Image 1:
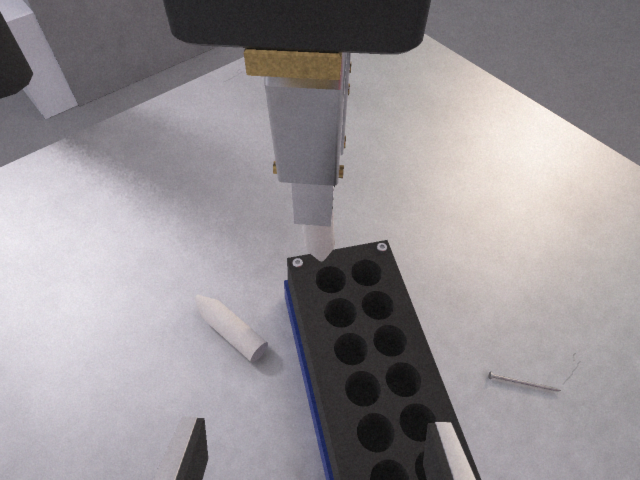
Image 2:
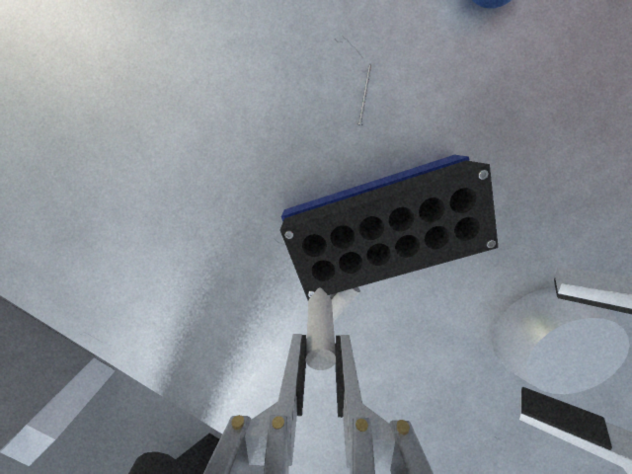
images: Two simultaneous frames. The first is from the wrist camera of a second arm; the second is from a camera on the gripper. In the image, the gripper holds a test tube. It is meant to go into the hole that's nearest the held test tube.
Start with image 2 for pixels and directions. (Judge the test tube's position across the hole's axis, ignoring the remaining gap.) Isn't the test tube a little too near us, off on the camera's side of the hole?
No

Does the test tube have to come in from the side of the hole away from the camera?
Yes

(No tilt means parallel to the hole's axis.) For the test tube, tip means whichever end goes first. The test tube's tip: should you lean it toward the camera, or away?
away

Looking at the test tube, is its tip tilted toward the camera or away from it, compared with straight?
toward

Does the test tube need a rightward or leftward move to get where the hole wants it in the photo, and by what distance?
Rightward, 3 mm
